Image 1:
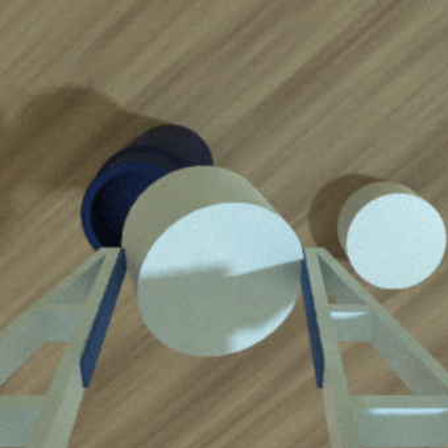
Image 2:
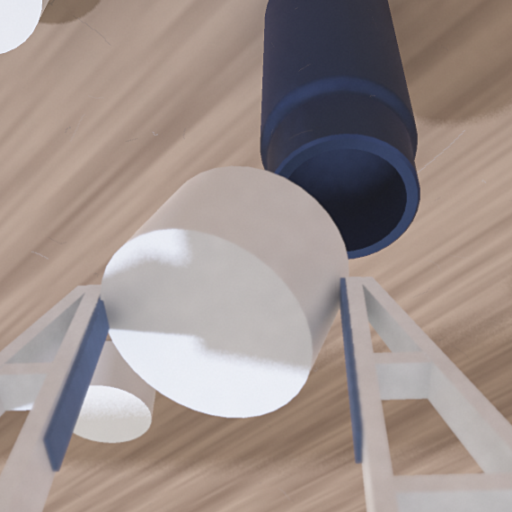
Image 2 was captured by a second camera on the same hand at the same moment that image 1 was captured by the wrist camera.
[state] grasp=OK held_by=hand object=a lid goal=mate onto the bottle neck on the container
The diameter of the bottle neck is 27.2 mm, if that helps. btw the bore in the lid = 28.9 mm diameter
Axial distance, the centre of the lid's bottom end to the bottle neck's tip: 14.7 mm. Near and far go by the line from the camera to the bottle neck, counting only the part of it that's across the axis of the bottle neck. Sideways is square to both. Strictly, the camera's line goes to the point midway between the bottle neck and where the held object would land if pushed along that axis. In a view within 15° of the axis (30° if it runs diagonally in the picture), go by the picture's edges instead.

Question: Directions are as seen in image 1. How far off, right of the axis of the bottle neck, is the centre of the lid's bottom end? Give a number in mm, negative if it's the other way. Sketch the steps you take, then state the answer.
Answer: Leading end at (197, 236), bottle neck at (136, 217)
Gap along the axis ≈ 14.7 mm
Pushed straight on, it lands at (201, 219)
Its miss has a component of 59.9 px right
Scale that way ≈ 4.2 px/mm
Offset = 59.9 / 4.2 = 14.3 mm
So: 14.3

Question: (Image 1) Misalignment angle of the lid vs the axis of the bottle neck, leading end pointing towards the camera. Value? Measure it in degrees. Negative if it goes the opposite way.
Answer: 1

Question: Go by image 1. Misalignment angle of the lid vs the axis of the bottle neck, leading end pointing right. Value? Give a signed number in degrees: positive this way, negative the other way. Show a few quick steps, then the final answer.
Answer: Leading end at (197, 236)
20 mm back along its center line: (223, 281)
If it were straight, that would be at (189, 266)
The difference has a component of 37.4 px right
At about 5.36 px/mm, that's 37.4 / 5.36 = 7.0 mm
Its rear end leans asin(7.0 / 20) = 20° that way, so its leading end points left
So: -20
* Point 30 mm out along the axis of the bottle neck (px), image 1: (110, 256)
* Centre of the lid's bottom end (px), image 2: (253, 258)
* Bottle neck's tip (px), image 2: (343, 203)
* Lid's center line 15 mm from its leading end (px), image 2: (218, 309)
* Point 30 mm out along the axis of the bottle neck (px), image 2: (354, 325)
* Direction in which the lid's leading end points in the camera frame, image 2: [0.30, -0.58, 0.75]
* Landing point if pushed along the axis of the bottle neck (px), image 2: (255, 204)
